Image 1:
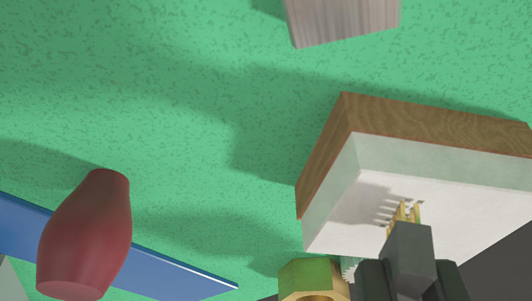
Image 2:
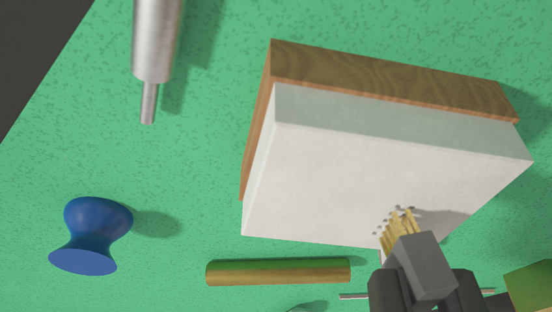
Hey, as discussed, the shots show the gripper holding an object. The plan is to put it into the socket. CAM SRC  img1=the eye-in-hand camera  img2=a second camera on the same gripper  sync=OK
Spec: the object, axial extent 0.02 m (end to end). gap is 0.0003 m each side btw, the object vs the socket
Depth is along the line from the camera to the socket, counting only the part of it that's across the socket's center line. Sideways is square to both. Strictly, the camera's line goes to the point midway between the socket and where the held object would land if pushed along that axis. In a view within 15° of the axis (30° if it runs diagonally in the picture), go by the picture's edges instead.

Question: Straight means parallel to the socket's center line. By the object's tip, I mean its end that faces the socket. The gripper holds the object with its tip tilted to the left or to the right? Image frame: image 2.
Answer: The tip is tilted to the left.
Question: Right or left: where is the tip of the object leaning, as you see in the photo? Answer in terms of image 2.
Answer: left
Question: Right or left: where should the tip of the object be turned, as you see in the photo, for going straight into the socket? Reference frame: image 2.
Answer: right
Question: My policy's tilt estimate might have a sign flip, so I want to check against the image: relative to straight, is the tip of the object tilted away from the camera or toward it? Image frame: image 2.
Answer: The tip is tilted toward the camera.
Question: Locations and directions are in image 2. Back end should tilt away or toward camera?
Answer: toward
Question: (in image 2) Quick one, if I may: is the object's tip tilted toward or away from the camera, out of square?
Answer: Toward
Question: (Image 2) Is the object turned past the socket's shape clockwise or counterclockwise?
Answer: counterclockwise
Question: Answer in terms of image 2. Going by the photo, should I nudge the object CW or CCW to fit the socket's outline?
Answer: Nudge it 12.2° CW.
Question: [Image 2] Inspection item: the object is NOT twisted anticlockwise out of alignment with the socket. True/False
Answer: False
